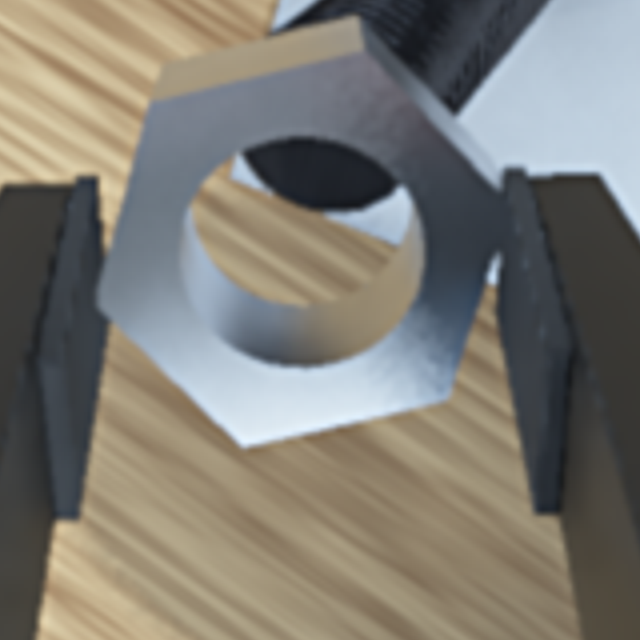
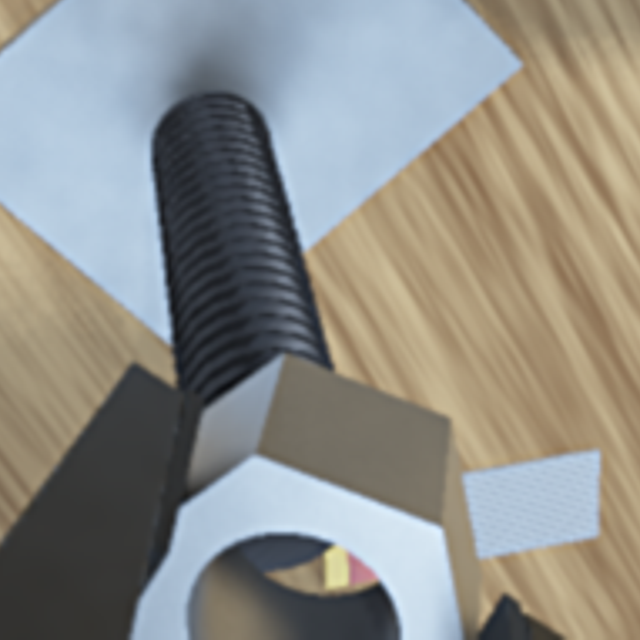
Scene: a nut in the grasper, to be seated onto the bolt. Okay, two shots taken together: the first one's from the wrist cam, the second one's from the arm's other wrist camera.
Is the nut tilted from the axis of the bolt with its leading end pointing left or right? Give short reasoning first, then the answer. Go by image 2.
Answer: Leading end at (318,508)
10 mm back along its center line: (304,575)
If it were straight, that would be at (336,583)
The difference has a component of 29.3 px left
At about 10.1 px/mm, that's 29.3 / 10.1 = 2.9 mm
Its back end leans asin(2.9 / 10) = 17° that way, so its leading end points right
Answer: right
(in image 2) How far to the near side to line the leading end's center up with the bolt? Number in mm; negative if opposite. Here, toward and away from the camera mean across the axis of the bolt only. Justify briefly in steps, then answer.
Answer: Image 2: leading end at (318,508), bolt at (280,506)
Image 1: leading end at (300,201), bolt at (321,123)
Let g be the gap along the axis, d the offset away from image 2's camera, and s the offset to the right in image 2
s ≈ 4.1 mm
In image 2 it looks 1.1 mm out along the axis: 0.7 g + 0.72 d - 0.01 s = 1.1
In image 1 it looks 4.0 mm across the axis (down is positive): -1.0 d - 0.07 s = 4.0
Solving: g = 6.0 mm, d = -4.3 mm
Answer: -4.3
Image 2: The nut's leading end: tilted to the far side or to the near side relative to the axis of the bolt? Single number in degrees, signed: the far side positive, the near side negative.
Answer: 9
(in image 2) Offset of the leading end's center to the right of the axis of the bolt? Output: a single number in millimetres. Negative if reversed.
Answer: 4.1
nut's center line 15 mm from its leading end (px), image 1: (301,248)
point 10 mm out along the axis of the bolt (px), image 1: (287,155)
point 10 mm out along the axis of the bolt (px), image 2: (294,579)
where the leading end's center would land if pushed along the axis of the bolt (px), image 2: (309,466)
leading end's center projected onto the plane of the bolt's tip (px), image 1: (320,180)
